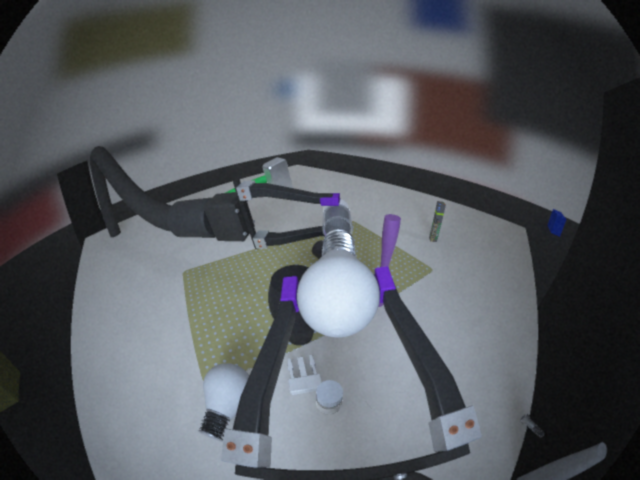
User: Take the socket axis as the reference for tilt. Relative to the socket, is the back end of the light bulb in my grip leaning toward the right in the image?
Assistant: No
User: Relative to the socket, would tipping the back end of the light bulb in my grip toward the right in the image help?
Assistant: Yes
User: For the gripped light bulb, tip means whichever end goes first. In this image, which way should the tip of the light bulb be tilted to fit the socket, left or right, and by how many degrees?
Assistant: Left, 3 degrees
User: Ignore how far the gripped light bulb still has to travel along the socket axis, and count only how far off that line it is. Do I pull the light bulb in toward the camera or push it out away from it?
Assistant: Push it out away from the camera, 19 mm.
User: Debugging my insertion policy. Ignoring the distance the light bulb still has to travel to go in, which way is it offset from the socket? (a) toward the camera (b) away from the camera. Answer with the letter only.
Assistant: a
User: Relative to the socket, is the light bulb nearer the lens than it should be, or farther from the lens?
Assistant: Nearer
